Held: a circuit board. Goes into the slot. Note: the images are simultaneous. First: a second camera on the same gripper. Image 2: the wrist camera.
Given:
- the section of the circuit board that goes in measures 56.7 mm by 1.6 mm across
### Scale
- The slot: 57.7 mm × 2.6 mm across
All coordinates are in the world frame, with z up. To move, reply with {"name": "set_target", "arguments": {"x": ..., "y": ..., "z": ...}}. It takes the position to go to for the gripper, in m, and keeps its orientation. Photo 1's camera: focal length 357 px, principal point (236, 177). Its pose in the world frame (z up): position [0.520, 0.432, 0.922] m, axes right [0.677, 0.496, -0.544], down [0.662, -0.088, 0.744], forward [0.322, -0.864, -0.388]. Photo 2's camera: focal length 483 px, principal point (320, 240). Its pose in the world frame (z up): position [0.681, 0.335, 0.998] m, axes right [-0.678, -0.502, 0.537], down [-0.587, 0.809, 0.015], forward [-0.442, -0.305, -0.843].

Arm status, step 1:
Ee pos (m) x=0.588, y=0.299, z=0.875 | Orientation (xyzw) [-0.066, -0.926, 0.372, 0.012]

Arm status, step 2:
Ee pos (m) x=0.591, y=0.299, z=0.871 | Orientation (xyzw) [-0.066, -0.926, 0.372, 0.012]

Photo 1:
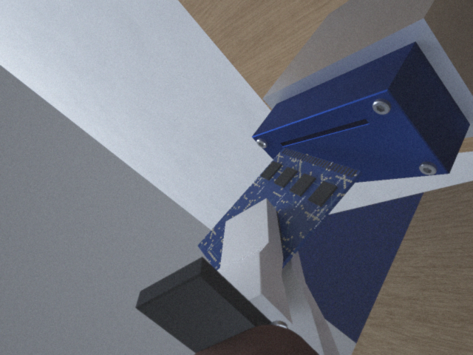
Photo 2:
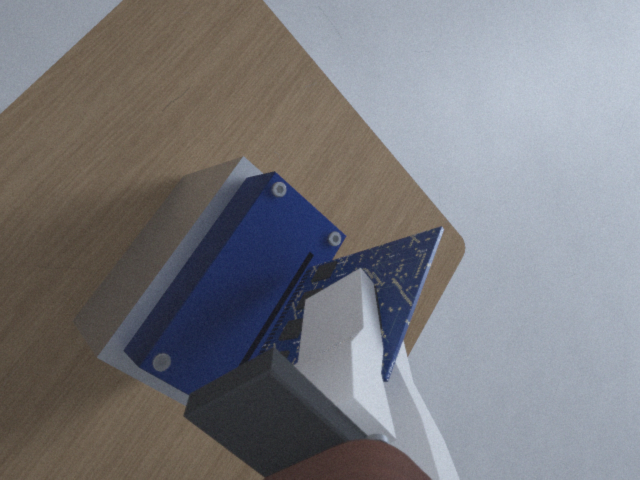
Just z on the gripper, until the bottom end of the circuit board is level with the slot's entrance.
{"name": "set_target", "arguments": {"x": 0.591, "y": 0.299, "z": 0.858}}
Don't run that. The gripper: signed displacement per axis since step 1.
x=0.003, y=0.000, z=-0.004
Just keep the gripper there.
{"name": "set_target", "arguments": {"x": 0.591, "y": 0.299, "z": 0.871}}
